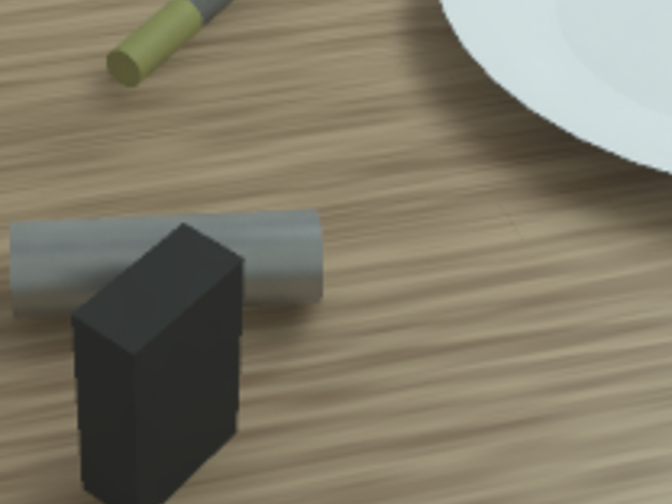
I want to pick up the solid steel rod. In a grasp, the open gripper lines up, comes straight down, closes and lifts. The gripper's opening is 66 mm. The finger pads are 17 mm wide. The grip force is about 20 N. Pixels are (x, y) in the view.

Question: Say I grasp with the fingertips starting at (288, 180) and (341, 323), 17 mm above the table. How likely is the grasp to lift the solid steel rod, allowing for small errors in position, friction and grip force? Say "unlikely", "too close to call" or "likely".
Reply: too close to call
